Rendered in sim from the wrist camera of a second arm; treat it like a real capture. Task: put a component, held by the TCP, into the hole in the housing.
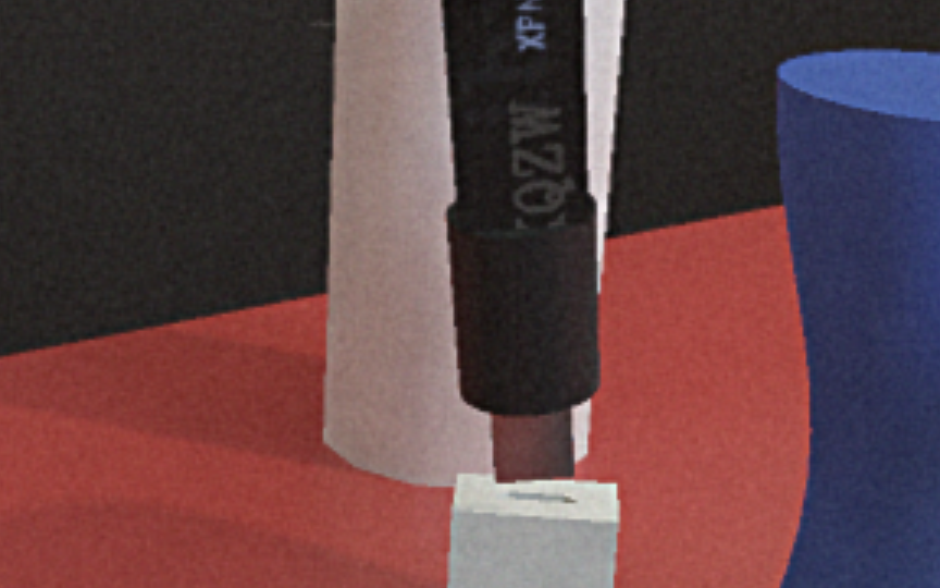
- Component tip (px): (534, 476)
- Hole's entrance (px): (536, 497)
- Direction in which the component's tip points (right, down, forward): [0.04, 0.77, 0.64]
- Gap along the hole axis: 2.5 mm
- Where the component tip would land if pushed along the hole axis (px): (531, 514)
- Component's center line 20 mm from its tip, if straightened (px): (556, 143)
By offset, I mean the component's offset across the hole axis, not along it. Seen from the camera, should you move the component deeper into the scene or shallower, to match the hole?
Deeper
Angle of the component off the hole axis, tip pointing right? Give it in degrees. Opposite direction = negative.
4.7
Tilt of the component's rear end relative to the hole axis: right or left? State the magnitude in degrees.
4.7° left
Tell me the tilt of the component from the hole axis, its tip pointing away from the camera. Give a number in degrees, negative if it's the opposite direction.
22.1
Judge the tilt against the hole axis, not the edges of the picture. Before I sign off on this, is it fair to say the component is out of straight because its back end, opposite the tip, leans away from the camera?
No
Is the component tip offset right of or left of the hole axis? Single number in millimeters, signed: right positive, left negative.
-0.2
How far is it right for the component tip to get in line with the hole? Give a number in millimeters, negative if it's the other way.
0.2
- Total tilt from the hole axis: 22.6°
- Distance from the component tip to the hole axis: 2.9 mm
